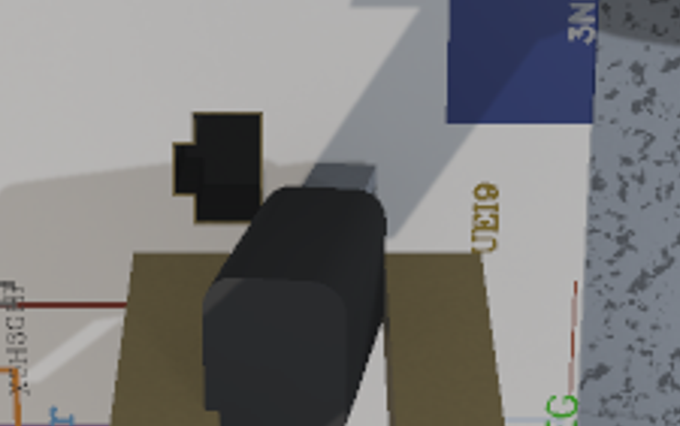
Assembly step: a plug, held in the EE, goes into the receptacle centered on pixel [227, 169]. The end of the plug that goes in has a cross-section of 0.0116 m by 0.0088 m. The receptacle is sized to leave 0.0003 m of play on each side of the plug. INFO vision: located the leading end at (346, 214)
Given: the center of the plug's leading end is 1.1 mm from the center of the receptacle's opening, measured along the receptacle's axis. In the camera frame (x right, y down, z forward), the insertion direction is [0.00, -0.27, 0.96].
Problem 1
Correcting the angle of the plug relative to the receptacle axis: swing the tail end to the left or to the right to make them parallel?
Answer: Right
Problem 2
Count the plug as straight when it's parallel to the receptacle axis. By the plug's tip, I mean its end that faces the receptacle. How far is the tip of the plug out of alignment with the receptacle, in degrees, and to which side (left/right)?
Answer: 10 degrees, right
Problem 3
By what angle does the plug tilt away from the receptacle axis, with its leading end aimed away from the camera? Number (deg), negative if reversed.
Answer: -1
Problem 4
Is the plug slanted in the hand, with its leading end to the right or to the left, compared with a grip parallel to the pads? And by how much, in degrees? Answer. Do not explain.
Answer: 10° right
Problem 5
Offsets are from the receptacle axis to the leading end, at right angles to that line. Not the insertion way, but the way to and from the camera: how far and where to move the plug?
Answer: 4.3 mm closer to the camera
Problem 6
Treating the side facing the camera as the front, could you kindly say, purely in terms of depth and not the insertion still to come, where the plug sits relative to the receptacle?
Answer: Behind it
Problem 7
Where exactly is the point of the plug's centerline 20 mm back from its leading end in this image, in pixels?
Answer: (316, 275)
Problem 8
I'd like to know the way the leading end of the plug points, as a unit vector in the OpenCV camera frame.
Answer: [0.17, -0.28, 0.95]
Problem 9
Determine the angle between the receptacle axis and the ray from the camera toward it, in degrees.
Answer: 16
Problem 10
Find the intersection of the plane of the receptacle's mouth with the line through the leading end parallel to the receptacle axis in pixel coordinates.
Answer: (346, 211)
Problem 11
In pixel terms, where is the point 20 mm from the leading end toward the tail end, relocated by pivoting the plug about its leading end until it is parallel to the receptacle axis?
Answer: (350, 274)
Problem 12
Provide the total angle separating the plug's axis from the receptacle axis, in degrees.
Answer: 10
